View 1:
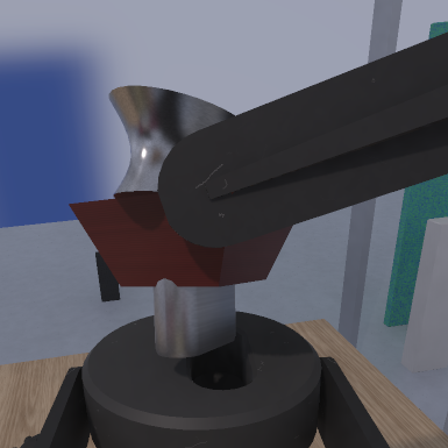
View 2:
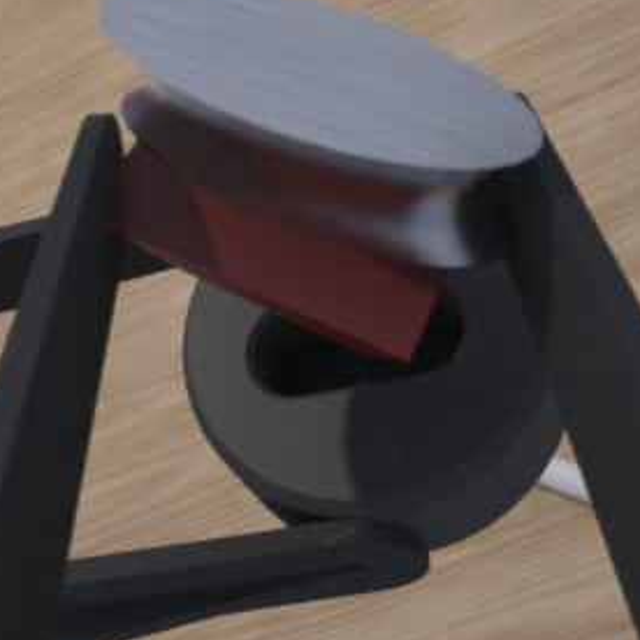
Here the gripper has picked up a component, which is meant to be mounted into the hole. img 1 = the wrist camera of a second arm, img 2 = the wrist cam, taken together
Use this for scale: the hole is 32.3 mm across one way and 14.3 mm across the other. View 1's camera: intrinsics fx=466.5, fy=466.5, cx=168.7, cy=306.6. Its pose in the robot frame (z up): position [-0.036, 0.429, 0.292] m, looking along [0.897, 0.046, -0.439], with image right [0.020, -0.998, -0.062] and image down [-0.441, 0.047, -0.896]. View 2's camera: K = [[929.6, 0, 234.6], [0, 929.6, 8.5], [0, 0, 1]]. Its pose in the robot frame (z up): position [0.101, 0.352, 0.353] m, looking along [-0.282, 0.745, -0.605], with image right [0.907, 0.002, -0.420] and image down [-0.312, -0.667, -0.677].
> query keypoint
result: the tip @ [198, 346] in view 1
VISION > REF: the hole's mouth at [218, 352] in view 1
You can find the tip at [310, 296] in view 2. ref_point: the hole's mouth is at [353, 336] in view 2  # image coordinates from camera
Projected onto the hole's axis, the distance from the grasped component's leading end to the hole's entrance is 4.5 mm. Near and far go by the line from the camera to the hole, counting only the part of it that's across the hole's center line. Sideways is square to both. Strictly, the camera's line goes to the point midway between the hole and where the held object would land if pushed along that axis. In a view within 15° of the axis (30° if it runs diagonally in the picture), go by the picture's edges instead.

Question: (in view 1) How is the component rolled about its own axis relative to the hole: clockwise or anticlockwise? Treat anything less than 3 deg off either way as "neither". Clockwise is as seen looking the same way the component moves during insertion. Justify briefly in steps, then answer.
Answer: Across its tip, its midline runs from [180, 344] to [217, 347]
Matched to the hole, that would run from [177, 346] to [219, 345]
So it's rolled about 29° clockwise
Answer: Clockwise

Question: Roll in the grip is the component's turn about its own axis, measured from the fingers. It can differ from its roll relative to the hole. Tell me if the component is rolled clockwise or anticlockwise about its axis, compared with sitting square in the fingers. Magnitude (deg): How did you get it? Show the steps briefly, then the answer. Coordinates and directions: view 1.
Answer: Across its tip, its midline runs from [180, 344] to [217, 347]
Square in the fingers, that would run from [177, 346] to [219, 345]
So it's rolled about 29° clockwise
Answer: Clockwise, 29 deg

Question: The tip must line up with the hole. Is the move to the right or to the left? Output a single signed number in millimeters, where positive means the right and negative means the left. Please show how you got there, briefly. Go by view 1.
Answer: Tip at [198, 346], hole at [218, 352]
Gap along the axis ≈ 4.5 mm
Pushed straight in, it lands at [199, 363]
Its miss has a component of 20.1 px to the left
Scale that way ≈ 4.12 px/mm
Offset = 20.1 / 4.12 = 4.9 mm
Answer: 4.9

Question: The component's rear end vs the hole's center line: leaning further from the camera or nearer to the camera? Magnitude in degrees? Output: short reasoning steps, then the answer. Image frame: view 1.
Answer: If it were straight, the component would be seen about 63° from end-on
It's seen about 79° from end-on
Its rear end leans 79 - 63 = 16° further from the camera, so its tip points nearer to the camera
Answer: Further, 16 deg

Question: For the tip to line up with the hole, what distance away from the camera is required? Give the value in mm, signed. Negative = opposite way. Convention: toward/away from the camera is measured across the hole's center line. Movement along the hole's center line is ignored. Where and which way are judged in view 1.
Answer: 5.1

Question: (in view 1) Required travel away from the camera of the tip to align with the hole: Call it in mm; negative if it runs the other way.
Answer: 5.1

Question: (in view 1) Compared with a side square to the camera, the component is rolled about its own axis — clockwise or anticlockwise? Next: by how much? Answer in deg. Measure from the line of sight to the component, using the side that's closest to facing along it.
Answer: Clockwise, 28 deg

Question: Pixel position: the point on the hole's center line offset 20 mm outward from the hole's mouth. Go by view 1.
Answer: [217, 276]

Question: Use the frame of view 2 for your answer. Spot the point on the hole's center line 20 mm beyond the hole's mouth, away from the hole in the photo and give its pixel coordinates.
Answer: [312, 265]

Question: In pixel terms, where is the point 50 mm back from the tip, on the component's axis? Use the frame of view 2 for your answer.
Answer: [299, 67]

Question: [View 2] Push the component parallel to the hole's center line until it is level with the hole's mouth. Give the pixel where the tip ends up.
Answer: [319, 310]
